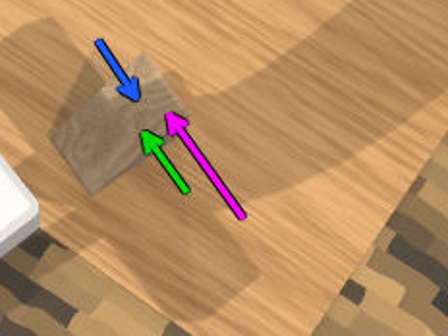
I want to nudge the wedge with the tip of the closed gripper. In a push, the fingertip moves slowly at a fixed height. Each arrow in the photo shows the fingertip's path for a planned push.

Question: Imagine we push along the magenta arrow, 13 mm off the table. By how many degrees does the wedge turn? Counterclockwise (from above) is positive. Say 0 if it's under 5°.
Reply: 28
